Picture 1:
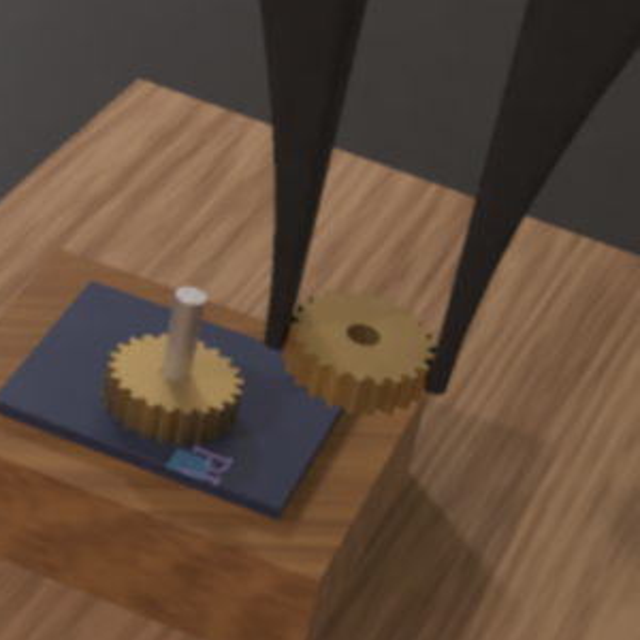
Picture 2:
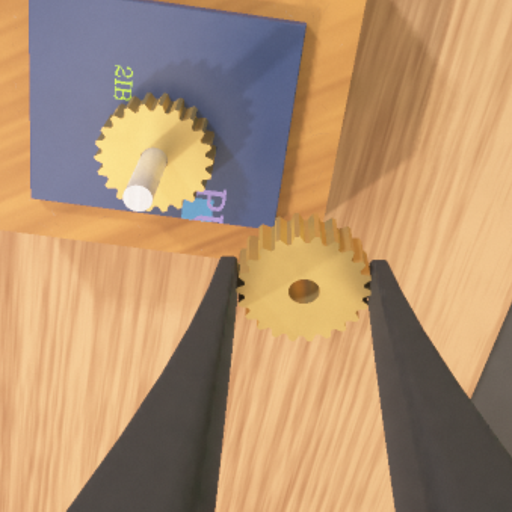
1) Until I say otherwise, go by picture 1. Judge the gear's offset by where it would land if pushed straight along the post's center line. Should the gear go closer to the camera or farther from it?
Farther
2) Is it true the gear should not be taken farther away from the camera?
No
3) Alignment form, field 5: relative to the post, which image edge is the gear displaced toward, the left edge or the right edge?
Right edge
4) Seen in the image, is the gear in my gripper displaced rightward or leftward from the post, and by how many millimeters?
Rightward, 40 mm
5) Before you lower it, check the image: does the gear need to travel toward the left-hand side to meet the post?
Yes
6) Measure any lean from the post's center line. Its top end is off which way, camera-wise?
Toward the camera.
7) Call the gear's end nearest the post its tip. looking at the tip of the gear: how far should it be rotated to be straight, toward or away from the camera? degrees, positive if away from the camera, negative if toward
-5°
